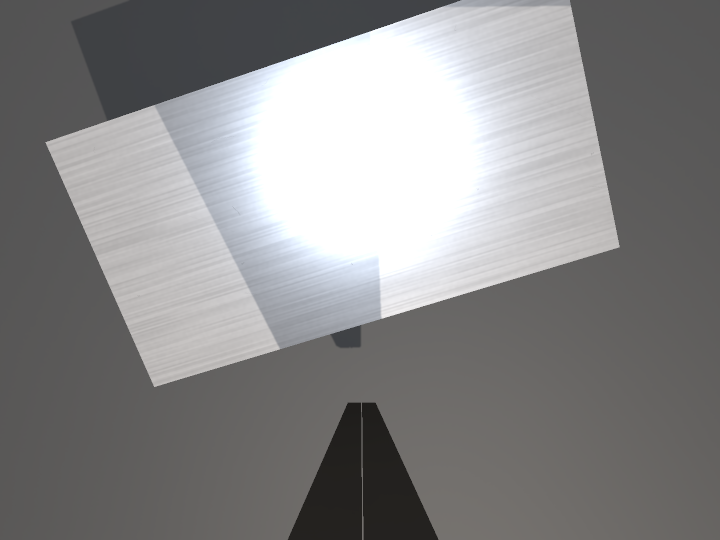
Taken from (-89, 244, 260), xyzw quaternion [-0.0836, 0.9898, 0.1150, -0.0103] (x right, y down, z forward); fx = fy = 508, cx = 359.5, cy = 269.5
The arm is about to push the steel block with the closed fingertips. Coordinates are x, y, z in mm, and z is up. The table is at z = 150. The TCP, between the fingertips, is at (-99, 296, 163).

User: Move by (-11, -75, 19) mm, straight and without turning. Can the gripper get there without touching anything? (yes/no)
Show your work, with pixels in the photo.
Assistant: Path of the gripper's tip: (361, 413) to (529, 12)
Height above the table: 13 mm to 32 mm
After 24 mm, a finger hits the steel block at (382, 316).
Answer: no

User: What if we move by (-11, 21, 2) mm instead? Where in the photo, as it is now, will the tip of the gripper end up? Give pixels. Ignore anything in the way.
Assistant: (395, 514)
